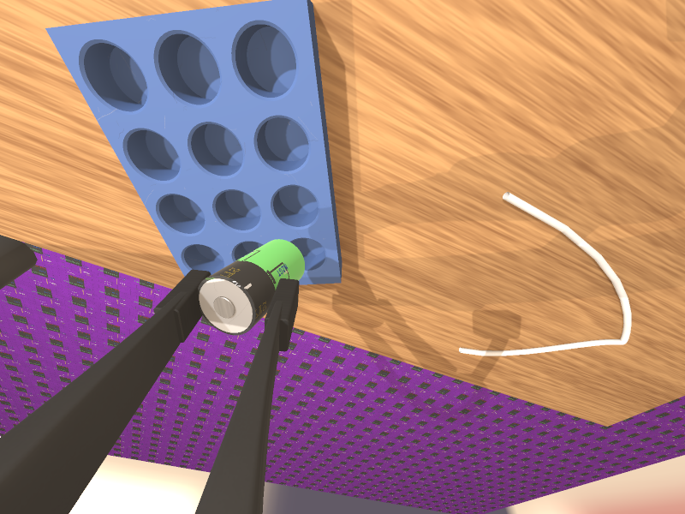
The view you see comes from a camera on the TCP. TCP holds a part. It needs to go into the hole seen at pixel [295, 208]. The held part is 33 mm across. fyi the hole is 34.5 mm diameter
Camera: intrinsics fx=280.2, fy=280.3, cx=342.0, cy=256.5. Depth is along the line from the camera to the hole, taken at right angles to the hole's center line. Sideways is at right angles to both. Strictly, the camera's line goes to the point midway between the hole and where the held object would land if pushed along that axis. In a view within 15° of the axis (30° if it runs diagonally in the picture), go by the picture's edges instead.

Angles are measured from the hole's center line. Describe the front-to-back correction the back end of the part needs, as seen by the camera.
Leaning away from the camera
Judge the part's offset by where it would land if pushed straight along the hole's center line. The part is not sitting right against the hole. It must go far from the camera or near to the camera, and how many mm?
Near to the camera, by 19.3 mm.
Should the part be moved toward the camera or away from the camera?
toward the camera
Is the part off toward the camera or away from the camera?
away from the camera
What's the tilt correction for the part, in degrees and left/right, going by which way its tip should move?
19° left
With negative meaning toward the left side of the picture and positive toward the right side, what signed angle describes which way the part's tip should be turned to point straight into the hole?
-19°
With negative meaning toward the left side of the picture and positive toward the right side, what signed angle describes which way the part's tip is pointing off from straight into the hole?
+19°
